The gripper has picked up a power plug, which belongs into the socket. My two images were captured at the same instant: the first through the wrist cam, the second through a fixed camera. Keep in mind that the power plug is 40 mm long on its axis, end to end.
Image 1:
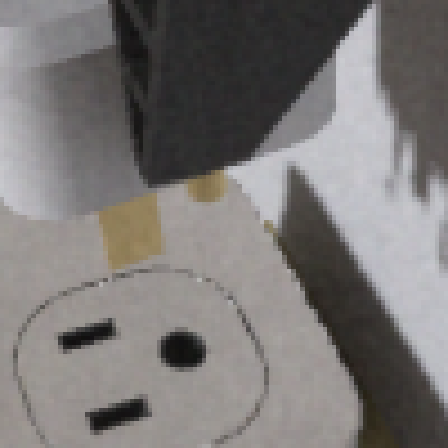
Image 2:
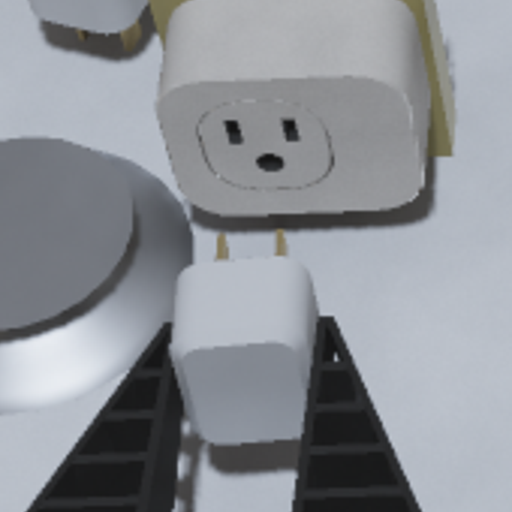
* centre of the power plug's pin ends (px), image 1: (159, 206)
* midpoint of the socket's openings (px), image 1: (140, 362)
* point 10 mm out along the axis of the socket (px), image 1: (140, 316)
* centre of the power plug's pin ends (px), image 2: (256, 256)
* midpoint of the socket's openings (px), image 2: (266, 146)
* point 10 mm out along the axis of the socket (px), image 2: (261, 180)
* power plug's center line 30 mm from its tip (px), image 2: (249, 359)
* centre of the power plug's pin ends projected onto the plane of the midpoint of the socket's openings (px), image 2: (269, 153)
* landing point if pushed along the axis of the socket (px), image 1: (158, 355)
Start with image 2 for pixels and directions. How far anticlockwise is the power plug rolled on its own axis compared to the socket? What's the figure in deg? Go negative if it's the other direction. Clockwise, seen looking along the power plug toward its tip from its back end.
0
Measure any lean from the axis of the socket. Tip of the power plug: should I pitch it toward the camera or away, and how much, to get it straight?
Toward, 6°
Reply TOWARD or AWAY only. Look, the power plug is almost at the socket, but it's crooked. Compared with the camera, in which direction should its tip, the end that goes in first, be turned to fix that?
TOWARD
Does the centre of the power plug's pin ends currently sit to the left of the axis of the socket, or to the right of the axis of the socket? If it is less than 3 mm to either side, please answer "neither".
neither
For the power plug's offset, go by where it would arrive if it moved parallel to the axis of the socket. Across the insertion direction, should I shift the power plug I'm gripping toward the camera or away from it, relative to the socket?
I should shift it toward the camera.
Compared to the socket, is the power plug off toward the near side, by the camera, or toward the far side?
Toward the far side, 2.5 mm.
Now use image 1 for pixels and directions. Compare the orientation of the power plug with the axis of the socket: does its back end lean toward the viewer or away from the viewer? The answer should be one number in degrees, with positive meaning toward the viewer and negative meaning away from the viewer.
-2
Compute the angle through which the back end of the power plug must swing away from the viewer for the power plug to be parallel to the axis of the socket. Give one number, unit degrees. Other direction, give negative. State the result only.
-2
